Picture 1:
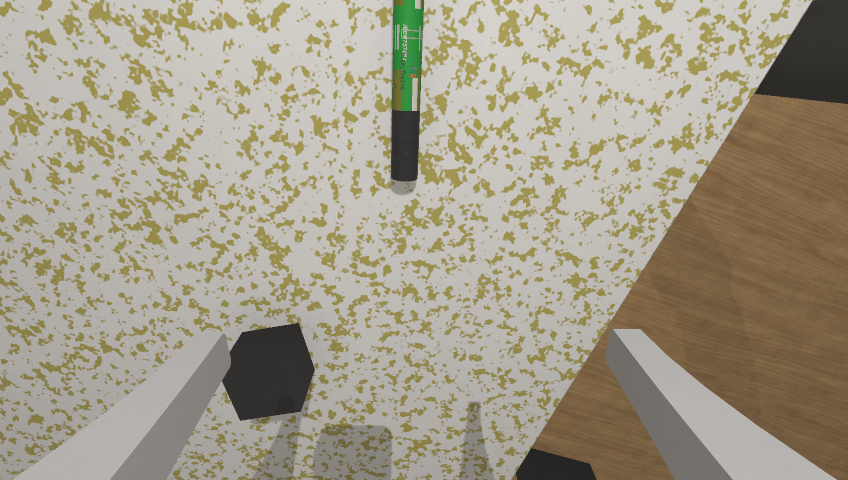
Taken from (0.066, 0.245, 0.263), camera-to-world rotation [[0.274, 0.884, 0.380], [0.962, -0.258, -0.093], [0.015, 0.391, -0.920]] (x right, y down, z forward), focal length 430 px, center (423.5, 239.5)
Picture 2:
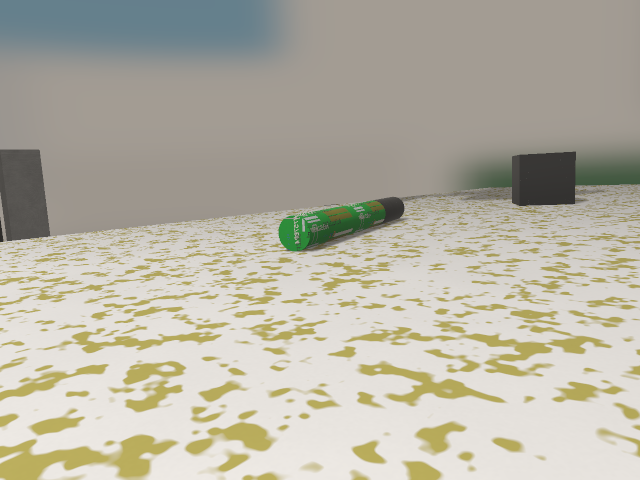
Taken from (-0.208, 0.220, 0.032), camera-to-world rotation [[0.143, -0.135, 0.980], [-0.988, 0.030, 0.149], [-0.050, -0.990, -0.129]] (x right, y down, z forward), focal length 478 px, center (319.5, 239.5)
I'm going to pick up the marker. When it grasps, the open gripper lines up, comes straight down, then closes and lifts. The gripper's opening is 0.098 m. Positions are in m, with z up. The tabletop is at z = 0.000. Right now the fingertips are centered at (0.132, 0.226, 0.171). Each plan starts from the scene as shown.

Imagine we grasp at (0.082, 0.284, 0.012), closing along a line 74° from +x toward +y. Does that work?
No

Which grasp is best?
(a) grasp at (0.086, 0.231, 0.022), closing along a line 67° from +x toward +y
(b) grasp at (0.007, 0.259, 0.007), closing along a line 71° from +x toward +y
(b)

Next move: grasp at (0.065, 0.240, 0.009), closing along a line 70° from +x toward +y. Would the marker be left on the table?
No

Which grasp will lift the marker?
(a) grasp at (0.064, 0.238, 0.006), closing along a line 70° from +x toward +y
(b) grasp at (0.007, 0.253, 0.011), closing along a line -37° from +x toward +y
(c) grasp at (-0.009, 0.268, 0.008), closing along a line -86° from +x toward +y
(a)

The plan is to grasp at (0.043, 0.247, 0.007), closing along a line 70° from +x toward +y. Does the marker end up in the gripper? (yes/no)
yes

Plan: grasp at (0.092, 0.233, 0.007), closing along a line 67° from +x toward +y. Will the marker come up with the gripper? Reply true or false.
true

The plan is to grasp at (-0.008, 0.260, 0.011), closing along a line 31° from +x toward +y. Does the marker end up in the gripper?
No.

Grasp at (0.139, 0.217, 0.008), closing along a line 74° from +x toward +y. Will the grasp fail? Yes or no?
Yes

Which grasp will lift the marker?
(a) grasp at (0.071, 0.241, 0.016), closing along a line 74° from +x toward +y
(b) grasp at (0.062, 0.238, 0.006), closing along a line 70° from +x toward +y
(b)
